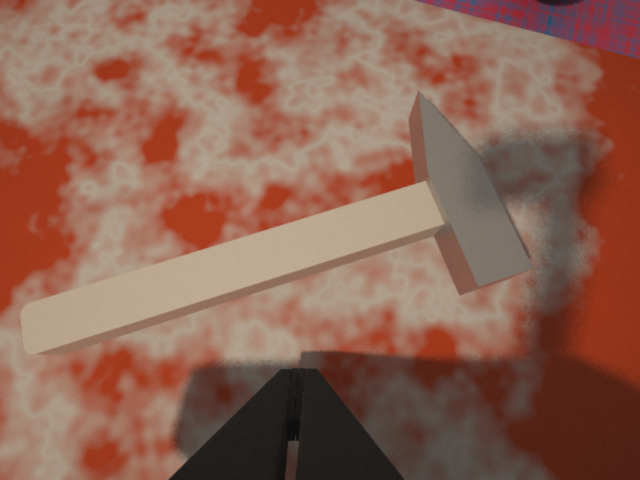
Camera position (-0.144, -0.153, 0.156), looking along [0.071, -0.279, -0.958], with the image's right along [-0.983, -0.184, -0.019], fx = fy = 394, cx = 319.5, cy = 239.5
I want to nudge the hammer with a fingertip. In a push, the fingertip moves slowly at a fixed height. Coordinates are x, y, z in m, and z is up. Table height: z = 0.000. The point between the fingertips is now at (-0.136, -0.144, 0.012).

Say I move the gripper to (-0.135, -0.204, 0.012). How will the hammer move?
It slides, and turns clockwise by about 20° (seen from above).

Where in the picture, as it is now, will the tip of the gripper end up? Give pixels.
(327, 216)

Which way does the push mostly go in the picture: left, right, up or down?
up

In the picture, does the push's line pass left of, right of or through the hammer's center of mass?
Left of it
